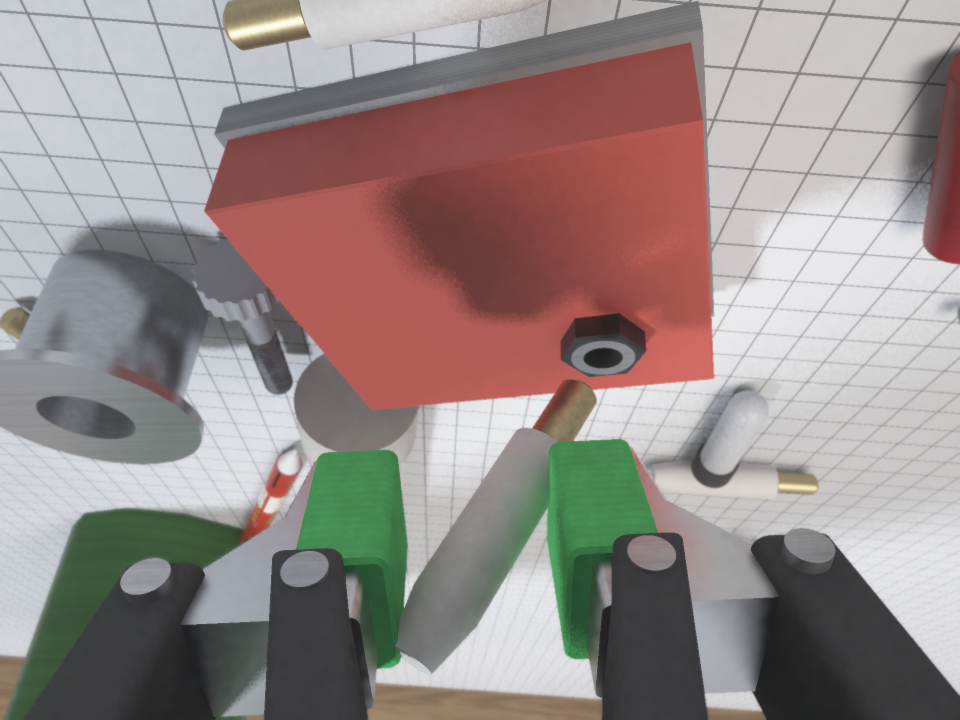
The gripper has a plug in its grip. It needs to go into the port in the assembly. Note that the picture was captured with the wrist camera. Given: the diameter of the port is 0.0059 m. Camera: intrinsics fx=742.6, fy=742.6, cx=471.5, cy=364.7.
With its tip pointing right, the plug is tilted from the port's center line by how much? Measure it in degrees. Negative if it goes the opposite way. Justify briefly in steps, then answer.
Tip at [581, 389]
30 mm back along its center line: [465, 572]
If it were straight, that would be at [585, 613]
The difference has a component of 117.9 px left
At about 8.56 px/mm, that's 117.9 / 8.56 = 13.8 mm
Its tail end leans asin(13.8 / 30) = 27° that way, so its tip points right
Answer: 27
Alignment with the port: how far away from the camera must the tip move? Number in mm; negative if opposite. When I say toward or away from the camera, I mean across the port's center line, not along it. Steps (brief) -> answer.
Tip at [581, 389], port at [603, 358]
Gap along the axis ≈ 9.2 mm
Pushed straight in, it lands at [580, 333]
Its miss has a component of 25.5 px toward the camera
Scale that way ≈ 3.72 px/mm
Offset = 25.5 / 3.72 = 6.9 mm
Answer: 6.9
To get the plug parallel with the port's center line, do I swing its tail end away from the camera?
yes
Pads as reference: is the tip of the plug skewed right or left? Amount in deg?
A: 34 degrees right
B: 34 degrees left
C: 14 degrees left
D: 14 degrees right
A
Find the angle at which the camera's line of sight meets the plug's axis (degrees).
58 degrees
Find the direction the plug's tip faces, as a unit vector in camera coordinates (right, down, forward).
[0.52, -0.70, 0.48]
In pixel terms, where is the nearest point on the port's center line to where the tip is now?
[604, 412]
